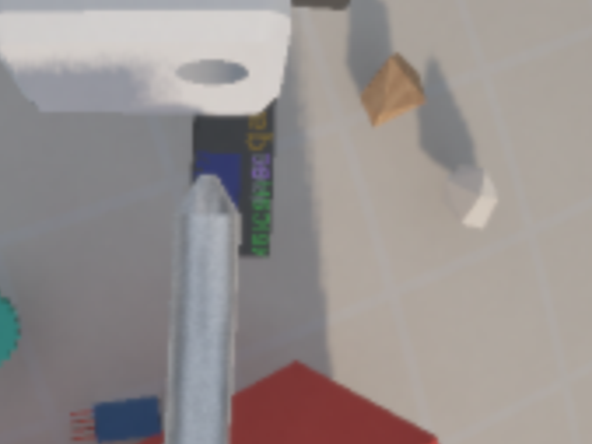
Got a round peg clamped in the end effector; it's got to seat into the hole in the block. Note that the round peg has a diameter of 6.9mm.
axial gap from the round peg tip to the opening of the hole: 8.1 mm
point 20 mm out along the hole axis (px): (208, 277)
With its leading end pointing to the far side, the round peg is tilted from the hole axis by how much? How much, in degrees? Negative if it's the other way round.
-11
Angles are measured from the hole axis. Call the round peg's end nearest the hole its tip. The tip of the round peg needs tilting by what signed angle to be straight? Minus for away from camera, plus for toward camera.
-11°
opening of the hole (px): (212, 72)
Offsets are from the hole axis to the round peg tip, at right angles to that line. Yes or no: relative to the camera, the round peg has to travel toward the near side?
Yes
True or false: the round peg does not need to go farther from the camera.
True
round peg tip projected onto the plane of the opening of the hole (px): (209, 101)
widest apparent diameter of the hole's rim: 73 px
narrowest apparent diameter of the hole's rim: 26 px
